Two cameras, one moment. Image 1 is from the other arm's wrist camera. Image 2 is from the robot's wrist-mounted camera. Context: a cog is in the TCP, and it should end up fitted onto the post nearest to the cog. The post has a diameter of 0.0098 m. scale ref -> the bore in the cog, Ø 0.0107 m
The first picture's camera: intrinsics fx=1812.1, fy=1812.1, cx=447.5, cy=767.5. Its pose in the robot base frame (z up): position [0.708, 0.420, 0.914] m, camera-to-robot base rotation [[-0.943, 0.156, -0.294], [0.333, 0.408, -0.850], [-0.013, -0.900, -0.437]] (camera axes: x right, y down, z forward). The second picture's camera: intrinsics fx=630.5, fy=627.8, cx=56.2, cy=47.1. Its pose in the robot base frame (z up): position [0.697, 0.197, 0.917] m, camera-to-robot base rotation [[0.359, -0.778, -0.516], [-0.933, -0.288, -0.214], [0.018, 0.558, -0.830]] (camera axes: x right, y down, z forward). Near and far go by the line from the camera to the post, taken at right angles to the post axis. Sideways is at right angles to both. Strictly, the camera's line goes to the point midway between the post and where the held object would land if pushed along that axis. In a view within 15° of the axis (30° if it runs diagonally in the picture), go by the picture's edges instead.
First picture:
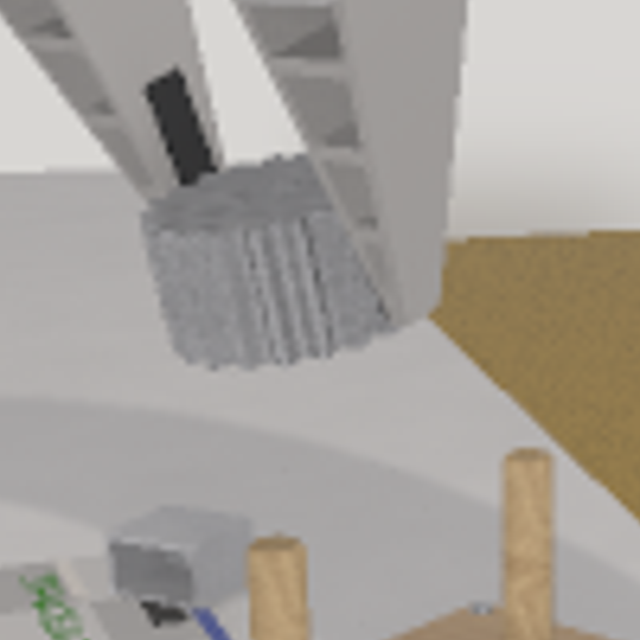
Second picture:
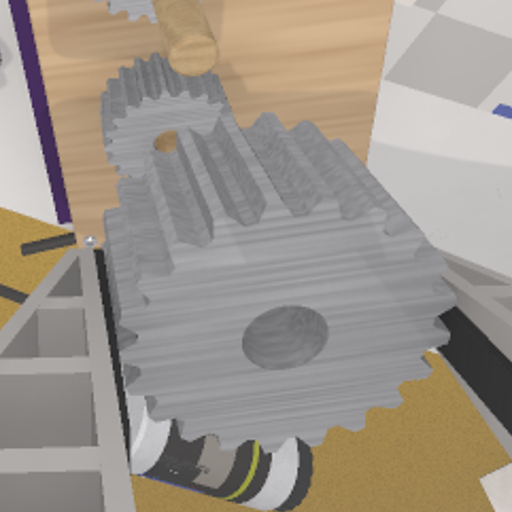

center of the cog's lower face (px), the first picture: (303, 318)
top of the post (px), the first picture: (275, 543)
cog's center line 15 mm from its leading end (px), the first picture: (281, 223)
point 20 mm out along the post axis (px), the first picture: (268, 422)
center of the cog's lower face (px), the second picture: (236, 232)
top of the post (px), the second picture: (195, 59)
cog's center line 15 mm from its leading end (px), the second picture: (270, 306)
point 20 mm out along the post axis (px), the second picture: (219, 127)
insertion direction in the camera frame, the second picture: [-0.02, -0.56, 0.83]
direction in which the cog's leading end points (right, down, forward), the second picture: [-0.03, -0.38, 0.92]
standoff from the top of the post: 35.0 mm
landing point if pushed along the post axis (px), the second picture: (191, 91)
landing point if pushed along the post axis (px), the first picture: (313, 532)
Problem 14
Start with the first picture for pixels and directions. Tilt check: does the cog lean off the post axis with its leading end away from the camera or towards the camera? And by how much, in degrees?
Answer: 6 deg away
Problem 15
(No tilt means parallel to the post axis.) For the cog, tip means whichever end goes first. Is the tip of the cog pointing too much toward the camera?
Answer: No
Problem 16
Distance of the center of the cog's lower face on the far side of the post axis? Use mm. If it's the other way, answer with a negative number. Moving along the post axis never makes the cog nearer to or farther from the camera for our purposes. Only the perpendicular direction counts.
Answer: 4.8
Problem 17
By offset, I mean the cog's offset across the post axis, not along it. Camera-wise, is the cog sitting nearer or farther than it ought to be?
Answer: farther
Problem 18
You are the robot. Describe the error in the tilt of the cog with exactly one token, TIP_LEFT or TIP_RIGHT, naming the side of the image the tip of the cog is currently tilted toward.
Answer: TIP_RIGHT
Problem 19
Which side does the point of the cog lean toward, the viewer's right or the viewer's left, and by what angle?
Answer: The viewer's right, 10°
